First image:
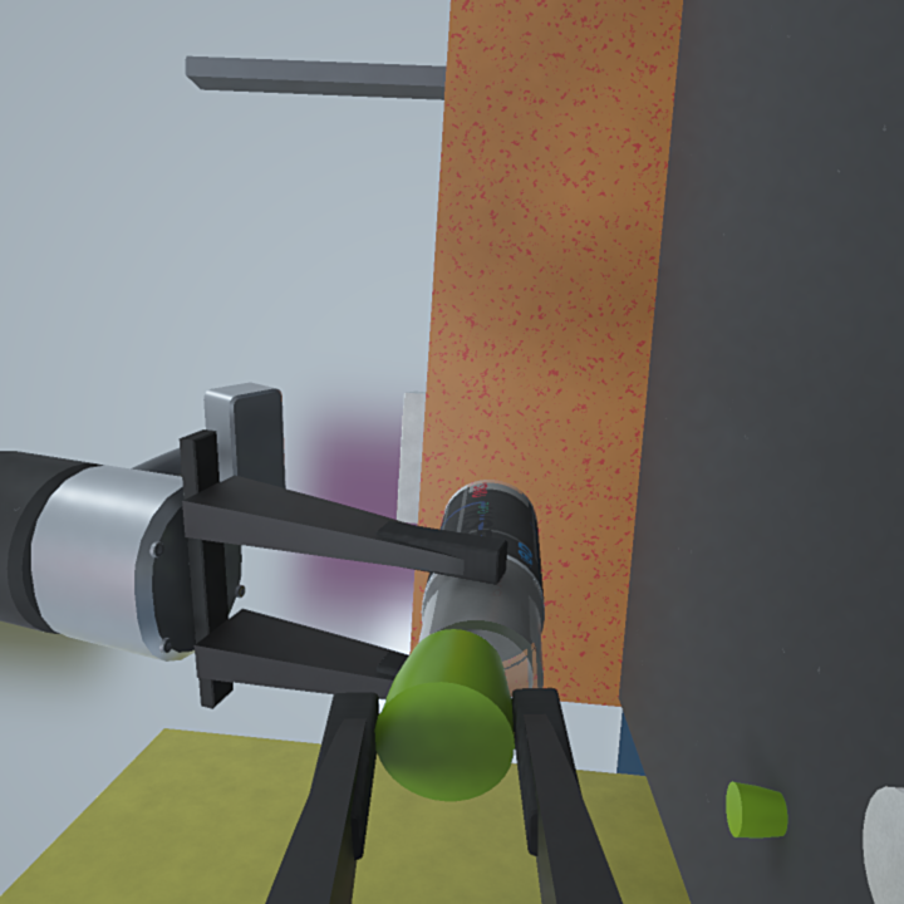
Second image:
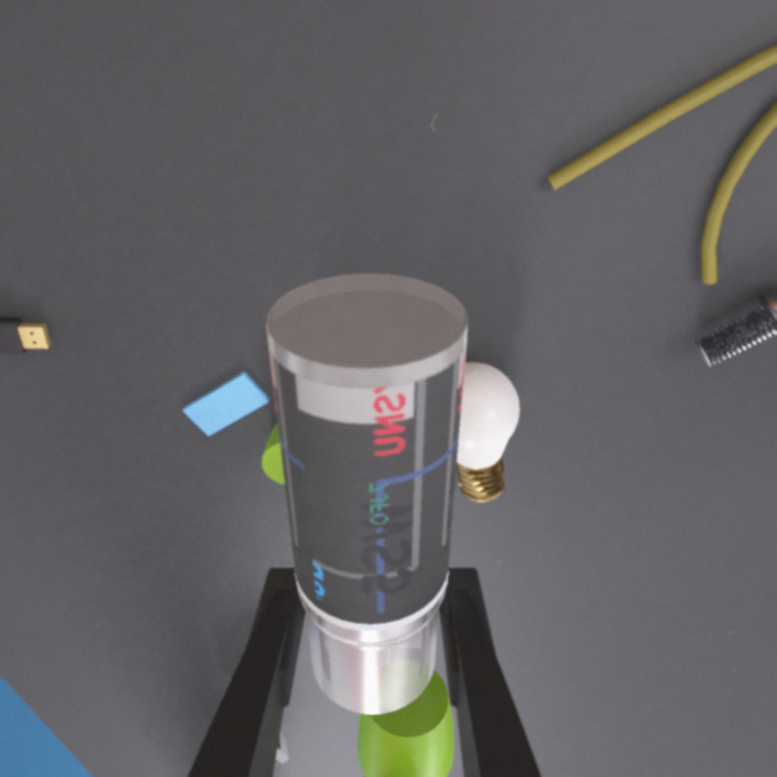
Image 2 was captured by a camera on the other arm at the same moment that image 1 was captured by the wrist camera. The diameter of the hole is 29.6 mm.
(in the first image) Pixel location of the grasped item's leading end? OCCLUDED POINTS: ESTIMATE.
(456, 672)
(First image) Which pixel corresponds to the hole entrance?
(477, 678)
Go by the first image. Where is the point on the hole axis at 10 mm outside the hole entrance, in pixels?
(476, 700)
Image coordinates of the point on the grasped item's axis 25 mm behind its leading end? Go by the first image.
(445, 737)
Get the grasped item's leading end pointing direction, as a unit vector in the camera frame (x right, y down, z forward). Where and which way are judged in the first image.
[0.10, -0.29, 0.95]
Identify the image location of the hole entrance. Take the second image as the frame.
(373, 654)
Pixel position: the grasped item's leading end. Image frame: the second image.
(407, 696)
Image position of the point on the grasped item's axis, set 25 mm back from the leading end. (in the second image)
(405, 743)
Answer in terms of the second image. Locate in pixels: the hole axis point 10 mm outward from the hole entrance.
(374, 674)
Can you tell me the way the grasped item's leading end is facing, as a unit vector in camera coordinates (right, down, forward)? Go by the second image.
[0.00, -0.84, -0.54]
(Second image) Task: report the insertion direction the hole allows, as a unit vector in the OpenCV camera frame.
[0.00, -0.83, -0.56]
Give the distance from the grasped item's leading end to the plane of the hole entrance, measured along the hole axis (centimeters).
1.26 cm
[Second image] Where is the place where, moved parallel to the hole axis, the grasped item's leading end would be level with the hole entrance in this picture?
(407, 671)
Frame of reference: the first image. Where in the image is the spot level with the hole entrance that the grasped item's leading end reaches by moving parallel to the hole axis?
(459, 645)
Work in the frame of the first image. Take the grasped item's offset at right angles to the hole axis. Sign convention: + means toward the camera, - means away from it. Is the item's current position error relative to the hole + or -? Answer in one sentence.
The error is +.
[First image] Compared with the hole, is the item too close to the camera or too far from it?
Too close
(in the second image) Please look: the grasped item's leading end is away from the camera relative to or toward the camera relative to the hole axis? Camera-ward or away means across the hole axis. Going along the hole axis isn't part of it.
Toward
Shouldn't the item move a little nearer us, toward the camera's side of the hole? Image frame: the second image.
No
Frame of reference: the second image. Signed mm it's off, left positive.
-9.7 mm
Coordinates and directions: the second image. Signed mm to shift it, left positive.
9.7 mm
